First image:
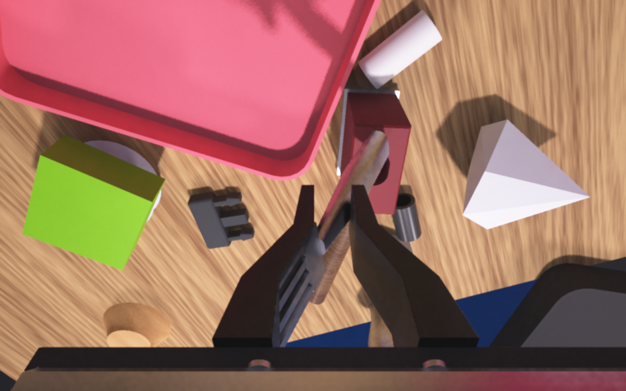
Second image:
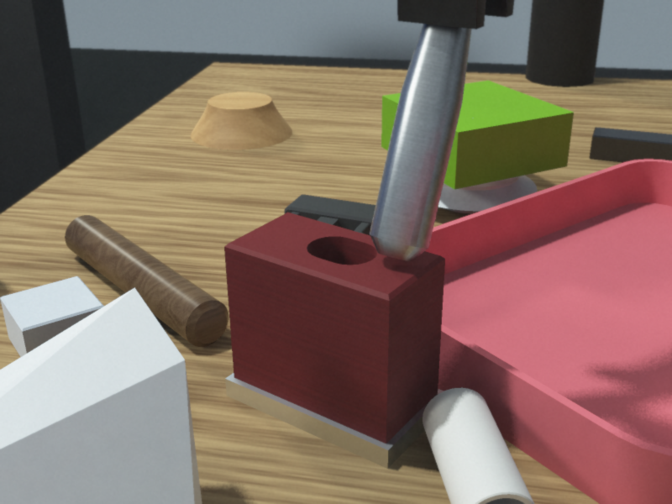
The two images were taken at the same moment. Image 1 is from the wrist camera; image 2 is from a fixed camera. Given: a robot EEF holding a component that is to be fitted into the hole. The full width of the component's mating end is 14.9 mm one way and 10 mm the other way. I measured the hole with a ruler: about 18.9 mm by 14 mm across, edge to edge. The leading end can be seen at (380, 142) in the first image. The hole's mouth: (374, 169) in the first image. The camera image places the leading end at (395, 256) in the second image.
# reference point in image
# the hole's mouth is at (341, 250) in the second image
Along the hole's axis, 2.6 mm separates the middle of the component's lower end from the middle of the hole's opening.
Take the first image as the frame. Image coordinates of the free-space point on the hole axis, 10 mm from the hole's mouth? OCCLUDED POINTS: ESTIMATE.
(377, 180)

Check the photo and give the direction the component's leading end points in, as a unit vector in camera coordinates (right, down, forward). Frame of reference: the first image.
[0.37, -0.51, 0.77]

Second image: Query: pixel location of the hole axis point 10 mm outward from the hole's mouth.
(341, 214)

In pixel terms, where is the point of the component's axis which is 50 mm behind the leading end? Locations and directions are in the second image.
(441, 51)

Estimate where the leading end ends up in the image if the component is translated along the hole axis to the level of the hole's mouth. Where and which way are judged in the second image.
(395, 266)

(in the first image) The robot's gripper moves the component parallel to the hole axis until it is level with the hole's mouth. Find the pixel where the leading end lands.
(379, 140)

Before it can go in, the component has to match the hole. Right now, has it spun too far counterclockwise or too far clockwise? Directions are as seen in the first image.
counterclockwise

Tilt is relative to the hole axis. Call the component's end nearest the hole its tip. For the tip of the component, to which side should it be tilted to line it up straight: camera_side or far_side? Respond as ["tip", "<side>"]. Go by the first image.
["tip", "camera_side"]

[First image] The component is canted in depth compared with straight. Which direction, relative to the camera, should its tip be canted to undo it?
Toward the camera

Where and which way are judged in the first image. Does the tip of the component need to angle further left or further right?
Further left

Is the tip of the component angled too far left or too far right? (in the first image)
Too far right

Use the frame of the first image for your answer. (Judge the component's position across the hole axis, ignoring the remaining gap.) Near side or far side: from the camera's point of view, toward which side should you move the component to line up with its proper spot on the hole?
Far side

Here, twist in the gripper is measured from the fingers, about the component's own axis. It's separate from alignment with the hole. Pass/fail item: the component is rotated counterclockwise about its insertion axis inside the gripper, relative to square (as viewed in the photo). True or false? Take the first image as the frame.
True

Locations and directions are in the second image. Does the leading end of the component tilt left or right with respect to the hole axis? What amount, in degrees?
Left, 12°
